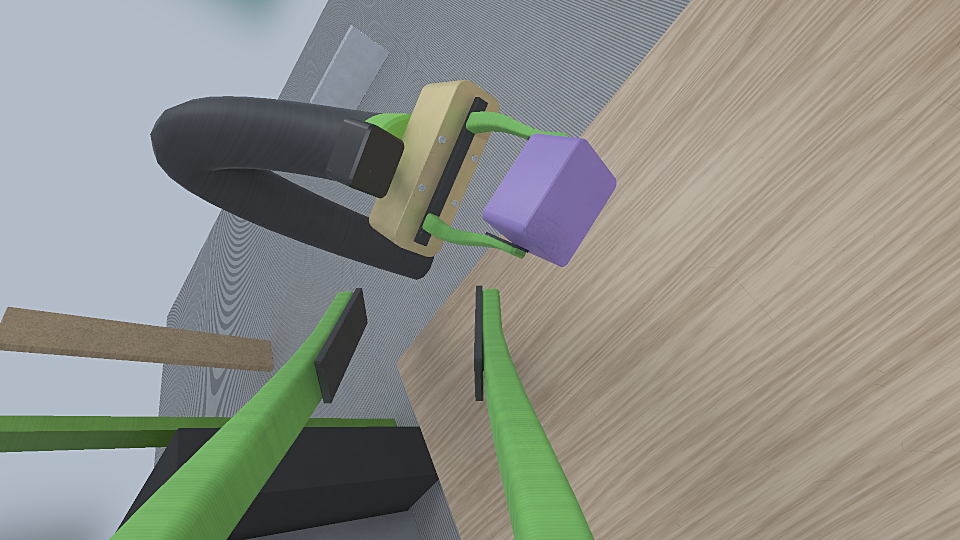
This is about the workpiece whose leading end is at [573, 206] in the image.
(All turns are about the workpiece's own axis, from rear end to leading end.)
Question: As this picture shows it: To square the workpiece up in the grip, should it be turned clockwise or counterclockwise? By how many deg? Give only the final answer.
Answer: Counterclockwise, 11°

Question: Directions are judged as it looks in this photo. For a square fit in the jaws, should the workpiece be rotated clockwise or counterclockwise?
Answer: Counterclockwise

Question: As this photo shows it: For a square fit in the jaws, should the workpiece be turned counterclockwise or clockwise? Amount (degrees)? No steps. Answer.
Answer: Counterclockwise, 11°
